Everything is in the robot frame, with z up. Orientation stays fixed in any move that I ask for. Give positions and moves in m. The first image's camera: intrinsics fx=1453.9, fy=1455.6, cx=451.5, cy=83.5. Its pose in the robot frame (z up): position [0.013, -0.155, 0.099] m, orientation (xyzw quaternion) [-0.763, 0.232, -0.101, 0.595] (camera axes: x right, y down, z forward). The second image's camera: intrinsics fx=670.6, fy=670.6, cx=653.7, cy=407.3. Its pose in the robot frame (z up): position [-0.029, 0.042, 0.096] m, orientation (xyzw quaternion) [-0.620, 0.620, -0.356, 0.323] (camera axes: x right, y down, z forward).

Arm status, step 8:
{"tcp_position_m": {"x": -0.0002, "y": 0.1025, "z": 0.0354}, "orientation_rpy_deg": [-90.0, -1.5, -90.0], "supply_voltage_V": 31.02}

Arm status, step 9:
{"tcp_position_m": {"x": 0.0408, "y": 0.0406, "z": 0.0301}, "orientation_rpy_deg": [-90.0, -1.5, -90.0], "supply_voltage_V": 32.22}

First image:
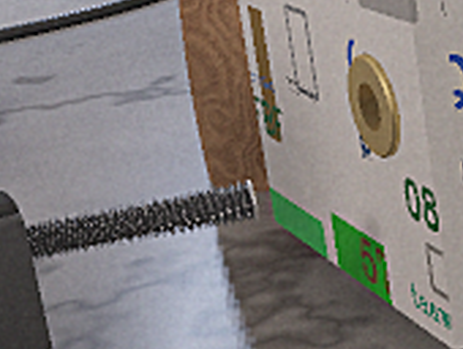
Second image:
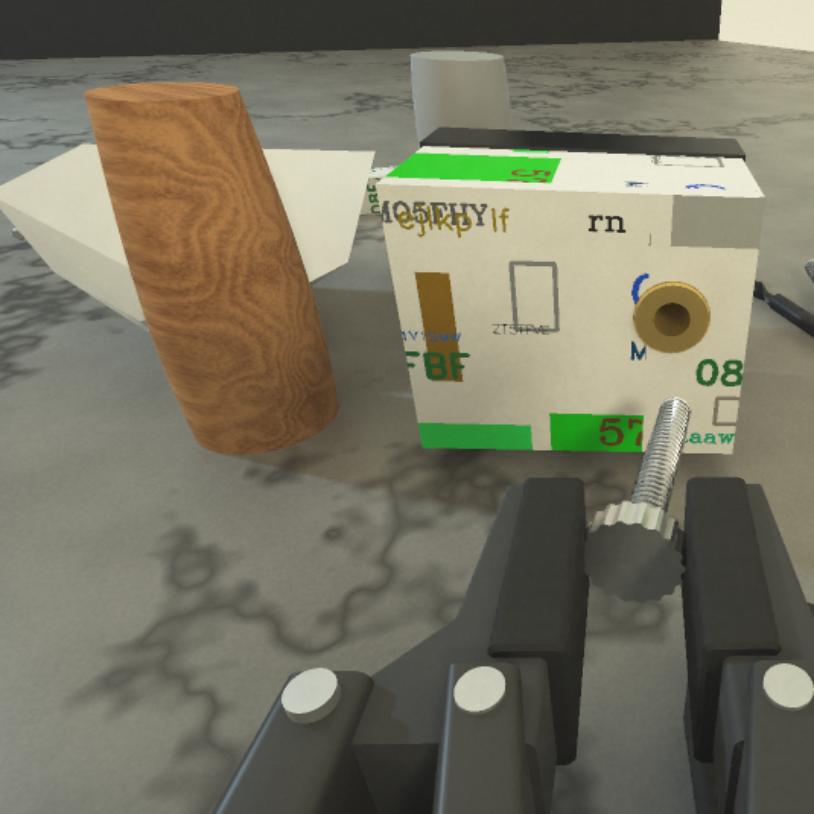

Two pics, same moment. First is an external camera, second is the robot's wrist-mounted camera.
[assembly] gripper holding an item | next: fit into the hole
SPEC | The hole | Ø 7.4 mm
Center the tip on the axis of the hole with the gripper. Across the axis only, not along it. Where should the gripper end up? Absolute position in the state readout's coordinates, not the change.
{"x": 0.0408, "y": 0.0409, "z": 0.0389}

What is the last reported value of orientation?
[-90.0, -1.5, -90.0]

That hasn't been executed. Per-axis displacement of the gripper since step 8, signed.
{"x": 0.0410, "y": -0.0619, "z": -0.0053}
